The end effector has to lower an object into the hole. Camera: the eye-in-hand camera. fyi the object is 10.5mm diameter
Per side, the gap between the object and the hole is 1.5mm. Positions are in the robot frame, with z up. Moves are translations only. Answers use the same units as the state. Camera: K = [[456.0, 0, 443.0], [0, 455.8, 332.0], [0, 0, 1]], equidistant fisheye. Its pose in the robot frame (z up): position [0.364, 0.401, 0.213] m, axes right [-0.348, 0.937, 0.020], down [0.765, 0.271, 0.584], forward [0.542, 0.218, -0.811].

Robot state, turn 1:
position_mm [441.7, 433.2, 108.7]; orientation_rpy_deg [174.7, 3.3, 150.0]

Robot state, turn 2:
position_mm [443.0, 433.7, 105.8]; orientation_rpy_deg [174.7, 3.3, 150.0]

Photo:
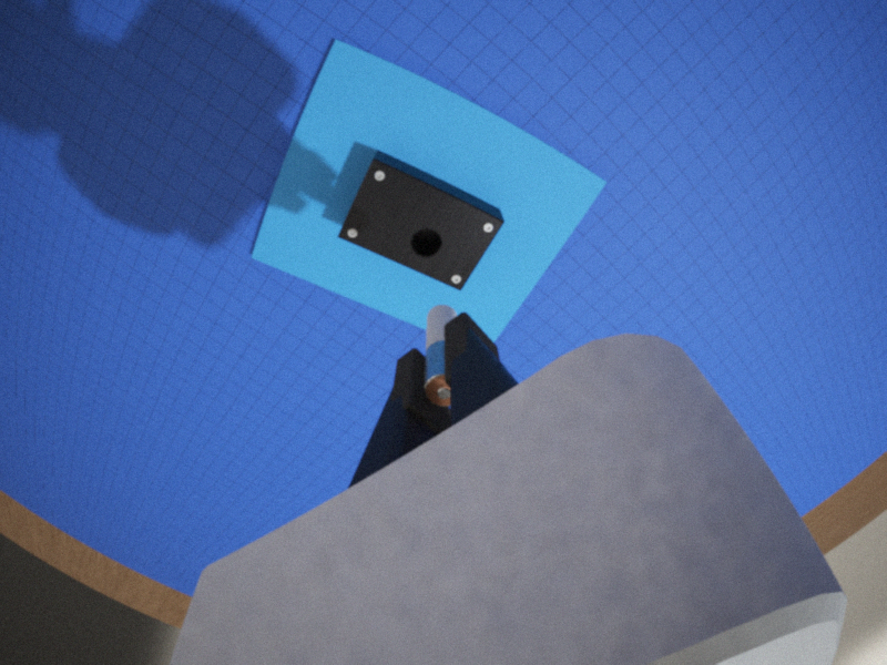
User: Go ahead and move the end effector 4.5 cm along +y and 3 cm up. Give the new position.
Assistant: [443.0, 478.7, 135.8]
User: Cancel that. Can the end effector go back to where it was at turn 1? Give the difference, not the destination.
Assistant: [-1.3, -0.5, 2.9]
